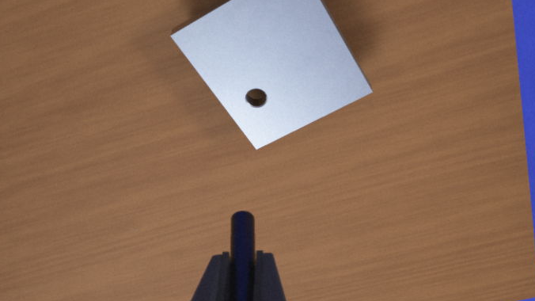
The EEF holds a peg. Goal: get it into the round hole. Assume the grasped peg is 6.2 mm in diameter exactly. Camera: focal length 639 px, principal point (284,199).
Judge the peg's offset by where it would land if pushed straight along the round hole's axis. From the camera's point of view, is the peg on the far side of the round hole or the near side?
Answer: The near side
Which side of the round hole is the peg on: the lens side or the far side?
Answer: the lens side
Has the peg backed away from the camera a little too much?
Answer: No
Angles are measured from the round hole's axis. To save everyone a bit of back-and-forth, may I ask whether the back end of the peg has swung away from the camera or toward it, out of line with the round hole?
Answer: Away
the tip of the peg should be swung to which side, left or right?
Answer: right
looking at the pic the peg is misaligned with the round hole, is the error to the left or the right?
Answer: to the left
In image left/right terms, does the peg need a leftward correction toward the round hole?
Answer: No
